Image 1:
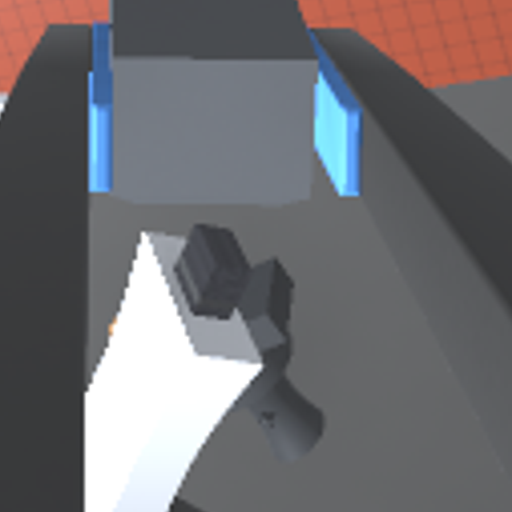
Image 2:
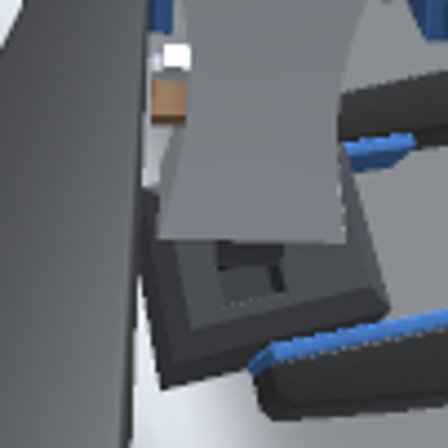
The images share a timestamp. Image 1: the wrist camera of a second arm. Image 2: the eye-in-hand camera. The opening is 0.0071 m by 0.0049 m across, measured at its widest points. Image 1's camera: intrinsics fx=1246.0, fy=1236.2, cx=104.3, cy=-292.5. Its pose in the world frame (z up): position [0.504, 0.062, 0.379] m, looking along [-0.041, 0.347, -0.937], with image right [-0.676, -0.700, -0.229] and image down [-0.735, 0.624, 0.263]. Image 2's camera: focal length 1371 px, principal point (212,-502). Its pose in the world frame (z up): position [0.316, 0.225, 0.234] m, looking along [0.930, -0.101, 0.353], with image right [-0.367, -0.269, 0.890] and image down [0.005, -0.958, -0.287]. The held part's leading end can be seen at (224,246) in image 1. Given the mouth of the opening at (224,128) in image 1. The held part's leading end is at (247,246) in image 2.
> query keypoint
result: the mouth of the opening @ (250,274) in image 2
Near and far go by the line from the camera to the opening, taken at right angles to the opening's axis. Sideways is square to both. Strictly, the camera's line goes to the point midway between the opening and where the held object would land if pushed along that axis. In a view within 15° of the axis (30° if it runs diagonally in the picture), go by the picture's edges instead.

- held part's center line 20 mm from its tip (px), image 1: (152,393)
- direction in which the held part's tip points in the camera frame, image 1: [0.38, -0.91, -0.18]
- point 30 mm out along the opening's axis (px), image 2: (297,185)
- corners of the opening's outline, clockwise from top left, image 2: (214,257), (274,244), (286,291), (224,306)
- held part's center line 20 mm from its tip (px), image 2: (259,106)
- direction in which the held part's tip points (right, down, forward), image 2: [-0.05, 0.91, 0.42]
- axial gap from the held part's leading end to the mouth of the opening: 16.2 mm
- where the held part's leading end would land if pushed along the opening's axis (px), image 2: (225,289)
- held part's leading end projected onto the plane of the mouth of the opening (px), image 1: (230,112)

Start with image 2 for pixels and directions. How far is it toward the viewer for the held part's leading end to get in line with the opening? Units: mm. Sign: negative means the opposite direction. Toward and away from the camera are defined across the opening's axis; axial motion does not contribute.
-2.8

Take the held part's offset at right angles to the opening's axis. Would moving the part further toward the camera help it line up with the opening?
No

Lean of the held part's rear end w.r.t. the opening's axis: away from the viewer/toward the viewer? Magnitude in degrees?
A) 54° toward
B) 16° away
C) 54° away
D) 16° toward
B

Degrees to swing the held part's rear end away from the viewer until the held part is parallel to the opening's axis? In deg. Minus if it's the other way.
-16

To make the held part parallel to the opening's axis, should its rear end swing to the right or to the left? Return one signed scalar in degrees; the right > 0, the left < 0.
14

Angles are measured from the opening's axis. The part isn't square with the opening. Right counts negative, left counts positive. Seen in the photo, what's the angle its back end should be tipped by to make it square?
-14°

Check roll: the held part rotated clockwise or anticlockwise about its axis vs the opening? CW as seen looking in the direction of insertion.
clockwise

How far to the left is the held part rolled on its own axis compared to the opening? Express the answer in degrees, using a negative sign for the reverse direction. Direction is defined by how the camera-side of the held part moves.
15

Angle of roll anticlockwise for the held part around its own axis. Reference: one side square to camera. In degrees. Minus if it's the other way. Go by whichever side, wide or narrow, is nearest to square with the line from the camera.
7

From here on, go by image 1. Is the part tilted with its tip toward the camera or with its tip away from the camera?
It's tilted 3° with its tip away from the camera.

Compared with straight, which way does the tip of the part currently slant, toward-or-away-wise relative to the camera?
Away from the camera
